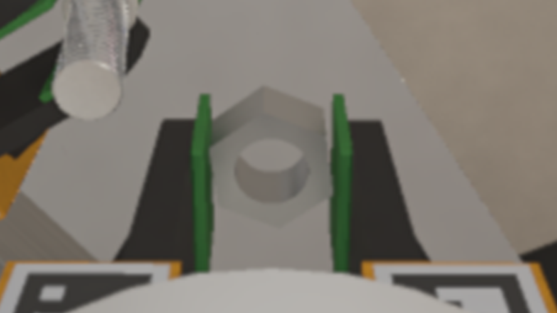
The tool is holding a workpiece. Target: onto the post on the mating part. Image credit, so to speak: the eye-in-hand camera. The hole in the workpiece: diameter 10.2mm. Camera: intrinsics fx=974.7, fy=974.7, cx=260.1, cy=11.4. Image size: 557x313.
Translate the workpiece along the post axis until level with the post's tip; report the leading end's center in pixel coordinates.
(270, 136)

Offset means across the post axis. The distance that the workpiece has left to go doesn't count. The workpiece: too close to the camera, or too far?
Too far

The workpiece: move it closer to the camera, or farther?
Closer

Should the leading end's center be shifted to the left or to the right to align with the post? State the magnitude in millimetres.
left, 26 mm

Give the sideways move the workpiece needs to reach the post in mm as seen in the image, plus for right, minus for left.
-26 mm

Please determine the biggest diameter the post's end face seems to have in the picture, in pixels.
69 px

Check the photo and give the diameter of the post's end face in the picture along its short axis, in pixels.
59 px

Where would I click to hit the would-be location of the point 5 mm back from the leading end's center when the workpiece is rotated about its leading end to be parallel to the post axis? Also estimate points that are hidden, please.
(275, 160)

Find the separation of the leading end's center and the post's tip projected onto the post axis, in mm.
1 mm

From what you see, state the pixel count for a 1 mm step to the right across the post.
7.2

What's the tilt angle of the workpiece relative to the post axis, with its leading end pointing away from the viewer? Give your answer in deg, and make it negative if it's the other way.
3

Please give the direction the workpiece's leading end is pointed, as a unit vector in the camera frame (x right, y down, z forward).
[0.01, -0.37, 0.93]

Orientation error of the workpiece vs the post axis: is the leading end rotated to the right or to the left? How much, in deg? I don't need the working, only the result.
right, 6°

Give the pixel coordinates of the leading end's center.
(271, 141)

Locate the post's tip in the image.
(88, 91)

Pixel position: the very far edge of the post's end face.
(90, 120)
